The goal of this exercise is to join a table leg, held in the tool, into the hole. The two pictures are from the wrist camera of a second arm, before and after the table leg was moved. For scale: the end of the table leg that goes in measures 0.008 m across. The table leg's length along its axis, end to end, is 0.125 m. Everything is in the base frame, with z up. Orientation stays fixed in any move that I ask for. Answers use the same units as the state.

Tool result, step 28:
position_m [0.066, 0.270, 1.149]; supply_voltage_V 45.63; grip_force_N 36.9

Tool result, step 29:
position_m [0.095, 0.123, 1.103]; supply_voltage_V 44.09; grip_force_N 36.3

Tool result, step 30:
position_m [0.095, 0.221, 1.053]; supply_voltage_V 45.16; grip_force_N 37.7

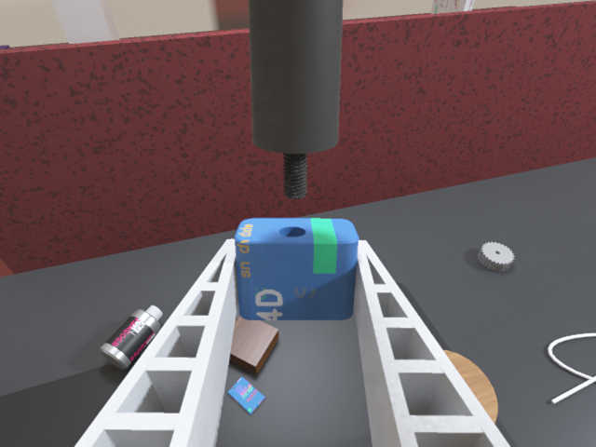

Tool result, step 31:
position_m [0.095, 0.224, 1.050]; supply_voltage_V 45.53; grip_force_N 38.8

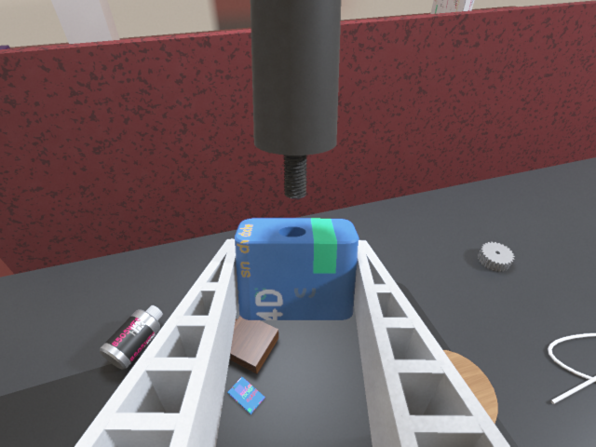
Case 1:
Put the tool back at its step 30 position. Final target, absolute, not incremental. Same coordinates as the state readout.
[0.095, 0.221, 1.053]

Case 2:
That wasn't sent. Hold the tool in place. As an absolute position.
[0.095, 0.224, 1.050]
